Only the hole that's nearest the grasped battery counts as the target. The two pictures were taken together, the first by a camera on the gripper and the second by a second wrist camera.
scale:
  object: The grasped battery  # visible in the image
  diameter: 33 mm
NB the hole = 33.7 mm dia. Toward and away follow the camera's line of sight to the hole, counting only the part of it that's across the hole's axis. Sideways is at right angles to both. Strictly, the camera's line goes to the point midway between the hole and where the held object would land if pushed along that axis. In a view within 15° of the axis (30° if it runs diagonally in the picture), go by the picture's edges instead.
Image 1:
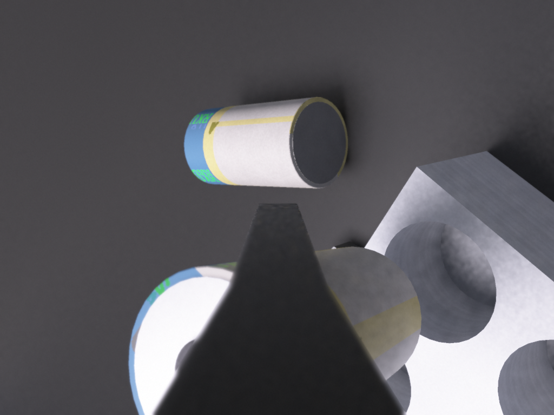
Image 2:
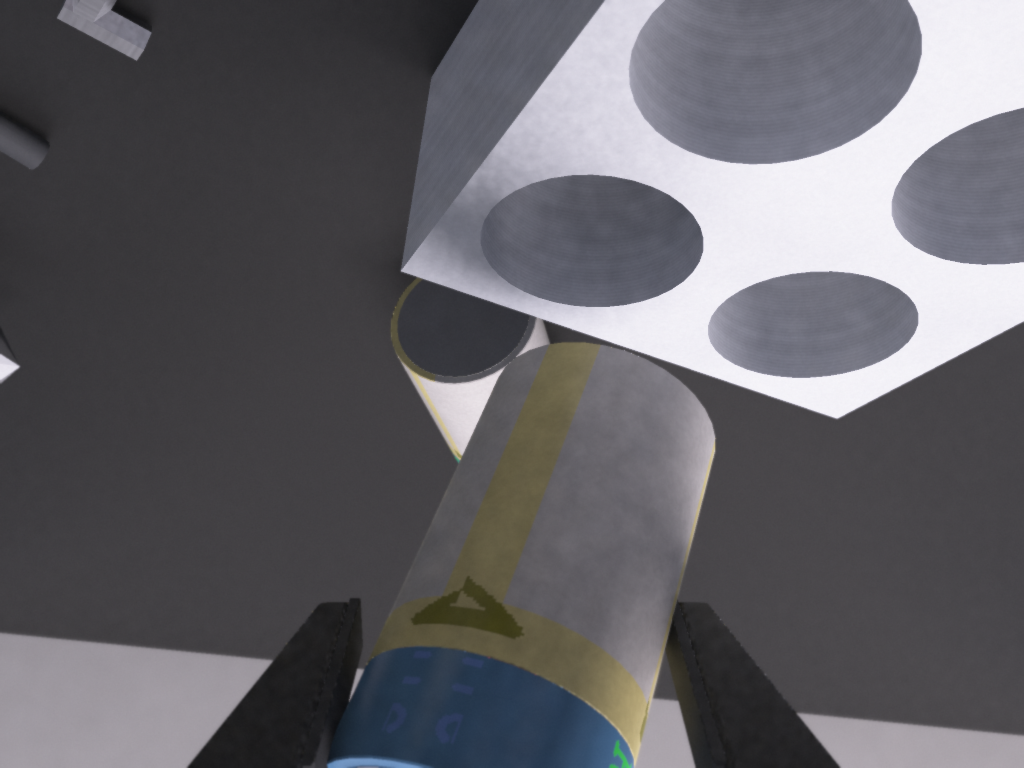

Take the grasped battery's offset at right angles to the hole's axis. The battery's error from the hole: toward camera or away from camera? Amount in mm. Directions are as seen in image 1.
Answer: Away from camera, 7.1 mm.
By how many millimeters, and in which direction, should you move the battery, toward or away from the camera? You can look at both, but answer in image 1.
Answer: 7.1 mm toward the camera
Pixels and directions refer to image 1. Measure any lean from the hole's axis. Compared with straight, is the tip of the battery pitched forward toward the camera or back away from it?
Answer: The tip is pitched back away from the camera.
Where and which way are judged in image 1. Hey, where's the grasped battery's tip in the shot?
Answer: [354, 313]
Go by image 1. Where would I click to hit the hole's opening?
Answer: [435, 282]
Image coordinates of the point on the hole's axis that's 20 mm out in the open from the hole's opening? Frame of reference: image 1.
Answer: [393, 303]
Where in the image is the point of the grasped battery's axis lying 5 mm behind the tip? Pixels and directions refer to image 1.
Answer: [347, 316]
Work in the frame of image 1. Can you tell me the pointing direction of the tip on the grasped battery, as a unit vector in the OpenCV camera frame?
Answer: [0.48, 0.01, 0.88]
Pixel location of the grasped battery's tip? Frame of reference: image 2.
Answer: [602, 424]
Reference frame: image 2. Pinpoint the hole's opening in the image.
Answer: [590, 247]
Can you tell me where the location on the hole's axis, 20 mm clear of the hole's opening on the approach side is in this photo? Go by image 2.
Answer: [584, 361]
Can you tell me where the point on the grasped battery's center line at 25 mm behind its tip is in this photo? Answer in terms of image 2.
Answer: [552, 564]
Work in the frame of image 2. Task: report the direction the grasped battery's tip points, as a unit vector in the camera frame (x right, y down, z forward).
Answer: [0.31, -0.70, 0.64]
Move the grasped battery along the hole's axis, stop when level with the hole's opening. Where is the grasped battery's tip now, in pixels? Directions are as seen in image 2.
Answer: [608, 273]
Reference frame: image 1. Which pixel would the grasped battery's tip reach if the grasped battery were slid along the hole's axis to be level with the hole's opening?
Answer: [412, 285]
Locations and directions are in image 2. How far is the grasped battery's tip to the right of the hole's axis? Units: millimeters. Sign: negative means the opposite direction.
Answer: 2.9
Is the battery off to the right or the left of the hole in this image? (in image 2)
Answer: The right
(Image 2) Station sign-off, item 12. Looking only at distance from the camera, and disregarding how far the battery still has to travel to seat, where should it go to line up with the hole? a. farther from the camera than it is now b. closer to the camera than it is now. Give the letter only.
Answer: b
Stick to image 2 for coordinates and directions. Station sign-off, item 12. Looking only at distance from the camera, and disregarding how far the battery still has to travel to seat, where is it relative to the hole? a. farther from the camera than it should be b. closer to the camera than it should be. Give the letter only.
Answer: a
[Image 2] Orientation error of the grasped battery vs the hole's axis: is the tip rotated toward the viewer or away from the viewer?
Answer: Away
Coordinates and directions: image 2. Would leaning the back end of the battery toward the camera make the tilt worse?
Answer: Yes
